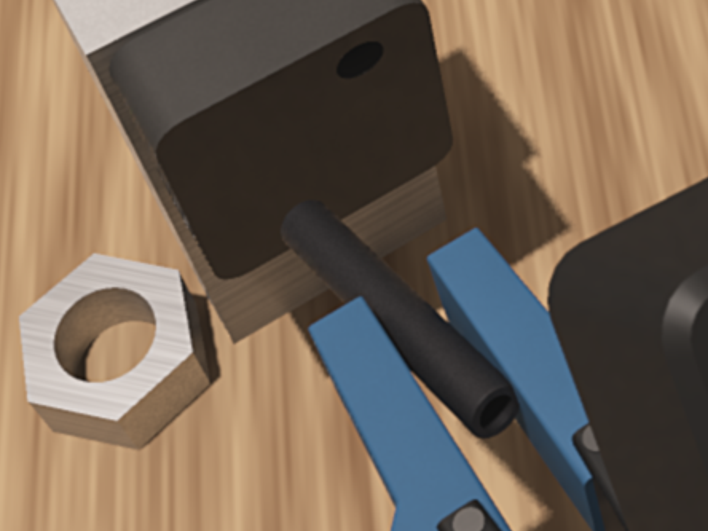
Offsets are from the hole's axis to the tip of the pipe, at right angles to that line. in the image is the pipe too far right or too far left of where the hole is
too far left
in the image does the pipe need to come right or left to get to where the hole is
right
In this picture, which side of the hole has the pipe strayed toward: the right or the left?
It has strayed toward the left.
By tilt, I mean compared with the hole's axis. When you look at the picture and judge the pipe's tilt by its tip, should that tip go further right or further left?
The tip should go further right.
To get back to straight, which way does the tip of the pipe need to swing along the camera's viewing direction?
Toward the camera
